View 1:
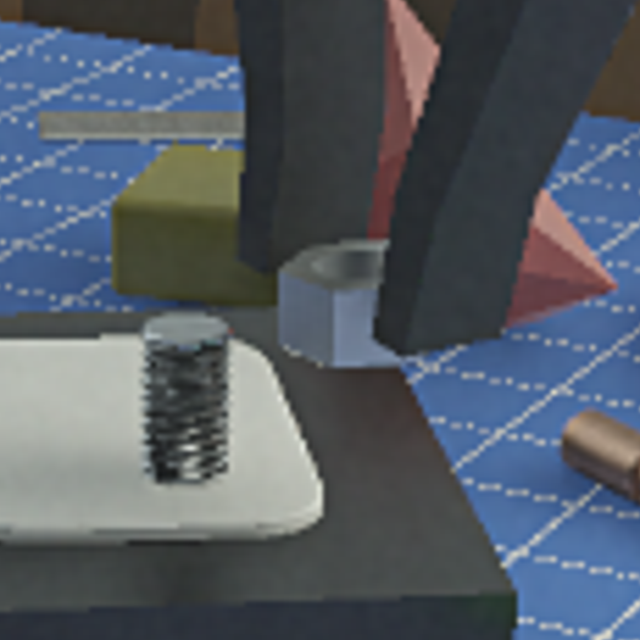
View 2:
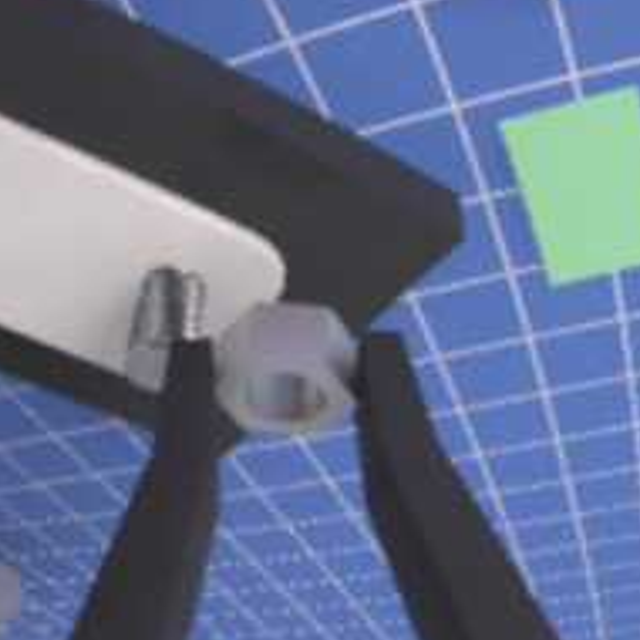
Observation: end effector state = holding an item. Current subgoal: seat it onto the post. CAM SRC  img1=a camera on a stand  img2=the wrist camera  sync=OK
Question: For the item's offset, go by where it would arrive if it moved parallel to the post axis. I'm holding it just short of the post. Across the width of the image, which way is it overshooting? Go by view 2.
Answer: To the right.

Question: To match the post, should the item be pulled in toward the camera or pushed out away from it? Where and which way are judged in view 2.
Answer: Pushed out
